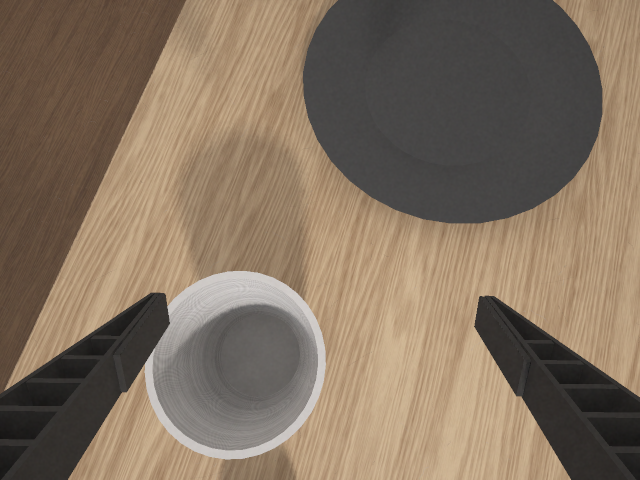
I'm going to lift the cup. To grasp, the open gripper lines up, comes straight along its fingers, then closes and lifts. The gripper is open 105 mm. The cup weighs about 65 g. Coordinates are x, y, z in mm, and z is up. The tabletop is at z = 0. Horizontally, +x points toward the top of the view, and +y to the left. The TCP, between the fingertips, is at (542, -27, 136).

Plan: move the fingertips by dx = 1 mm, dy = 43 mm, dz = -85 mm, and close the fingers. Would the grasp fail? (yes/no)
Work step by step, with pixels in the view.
Open fingertips: (146, 318) and (340, 320)
Their height above the table: 51 mm
Way in: clear.
The fingers overlap it by 43 mm from their tips.
Width at the pads: 79 mm
Once gripped, the pads press on it about 10° from head-on.
Weight: about 65 g
Center of mass: (251, 356)
The pads can hold that.
Answer: no
